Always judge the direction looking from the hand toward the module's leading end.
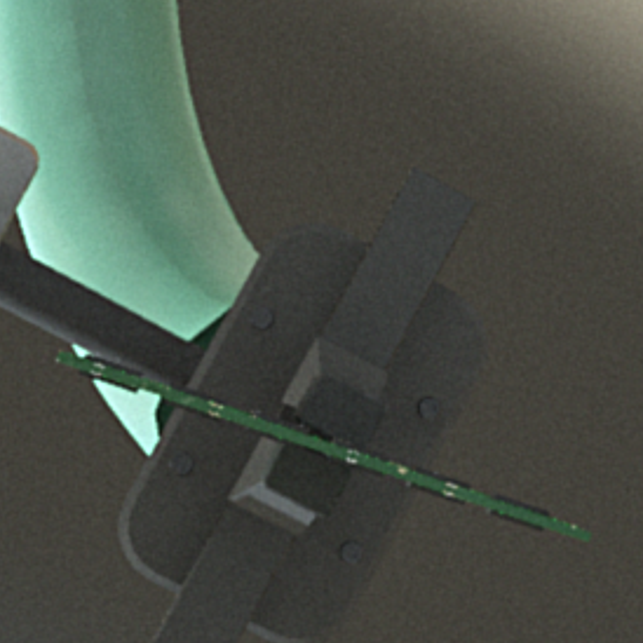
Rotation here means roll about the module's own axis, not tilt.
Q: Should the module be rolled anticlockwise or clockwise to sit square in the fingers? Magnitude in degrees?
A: anticlockwise, 9.3°

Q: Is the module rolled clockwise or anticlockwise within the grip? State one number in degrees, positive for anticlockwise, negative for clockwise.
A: -9.3
